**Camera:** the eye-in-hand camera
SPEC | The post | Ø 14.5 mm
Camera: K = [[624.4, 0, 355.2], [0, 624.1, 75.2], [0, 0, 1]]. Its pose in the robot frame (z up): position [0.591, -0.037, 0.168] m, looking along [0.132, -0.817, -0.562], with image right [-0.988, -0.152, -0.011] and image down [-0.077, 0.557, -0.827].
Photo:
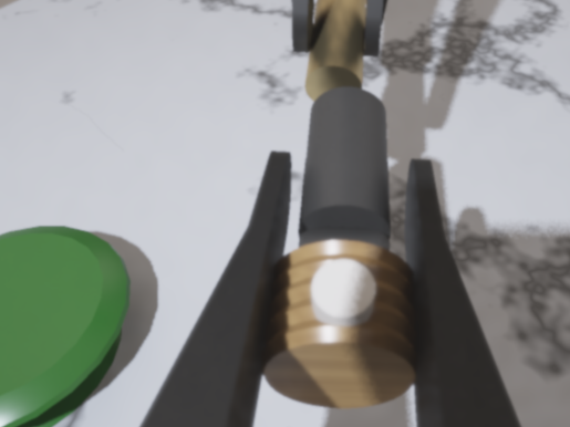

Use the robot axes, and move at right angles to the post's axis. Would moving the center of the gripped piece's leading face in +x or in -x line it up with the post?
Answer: +x
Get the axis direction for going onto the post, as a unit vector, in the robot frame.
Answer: [0.11, -0.98, 0.13]
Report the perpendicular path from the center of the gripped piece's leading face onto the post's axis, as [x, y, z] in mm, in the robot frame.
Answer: [3.9, 0.8, 2.7]
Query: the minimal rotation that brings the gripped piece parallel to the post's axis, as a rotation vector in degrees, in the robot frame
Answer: [-1, 0, -1]
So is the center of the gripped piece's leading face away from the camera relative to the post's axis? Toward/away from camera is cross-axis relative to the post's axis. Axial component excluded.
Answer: Yes
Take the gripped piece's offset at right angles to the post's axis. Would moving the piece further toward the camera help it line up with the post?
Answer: Yes
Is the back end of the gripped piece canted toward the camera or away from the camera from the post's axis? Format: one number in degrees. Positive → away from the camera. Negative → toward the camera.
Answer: -1
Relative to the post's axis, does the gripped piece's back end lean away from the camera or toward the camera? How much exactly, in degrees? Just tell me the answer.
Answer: Toward, 1°
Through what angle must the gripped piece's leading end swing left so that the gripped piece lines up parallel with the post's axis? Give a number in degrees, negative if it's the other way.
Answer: -1
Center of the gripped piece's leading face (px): (348, 114)
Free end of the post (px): (333, 87)
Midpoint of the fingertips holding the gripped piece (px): (349, 177)
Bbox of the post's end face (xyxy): [304, 65, 362, 108]
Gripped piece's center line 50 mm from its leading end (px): (341, 304)
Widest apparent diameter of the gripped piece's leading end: 76 px
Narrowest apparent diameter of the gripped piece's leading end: 54 px
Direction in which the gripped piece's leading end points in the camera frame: [0.01, -0.65, 0.76]
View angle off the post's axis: 43°
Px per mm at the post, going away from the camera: 2.9
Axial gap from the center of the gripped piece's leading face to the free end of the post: 6 mm
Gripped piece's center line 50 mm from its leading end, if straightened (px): (335, 307)
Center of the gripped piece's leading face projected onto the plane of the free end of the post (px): (349, 95)
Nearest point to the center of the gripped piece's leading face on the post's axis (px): (331, 105)
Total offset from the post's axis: 5 mm
